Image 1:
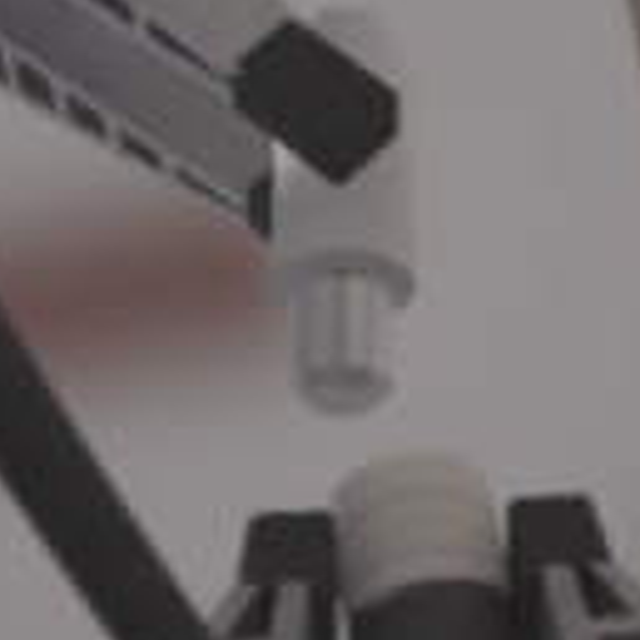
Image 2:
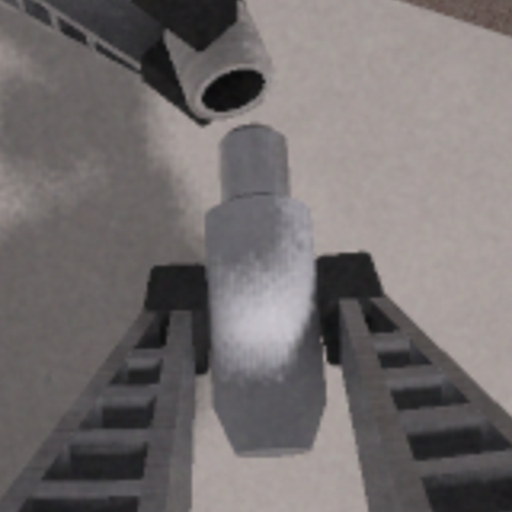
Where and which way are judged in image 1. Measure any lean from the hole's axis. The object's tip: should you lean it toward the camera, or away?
toward

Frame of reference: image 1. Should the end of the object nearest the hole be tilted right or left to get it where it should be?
right

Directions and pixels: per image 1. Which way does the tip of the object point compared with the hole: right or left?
Left

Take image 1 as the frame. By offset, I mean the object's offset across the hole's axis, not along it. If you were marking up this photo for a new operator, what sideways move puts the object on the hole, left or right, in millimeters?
Right, 5.7 mm

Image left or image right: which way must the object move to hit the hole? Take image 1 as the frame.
Image right

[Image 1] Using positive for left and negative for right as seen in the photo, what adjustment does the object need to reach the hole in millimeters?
-5.7 mm

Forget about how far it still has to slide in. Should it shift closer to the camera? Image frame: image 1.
No

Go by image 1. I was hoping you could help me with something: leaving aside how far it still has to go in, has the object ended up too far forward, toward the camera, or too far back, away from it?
forward
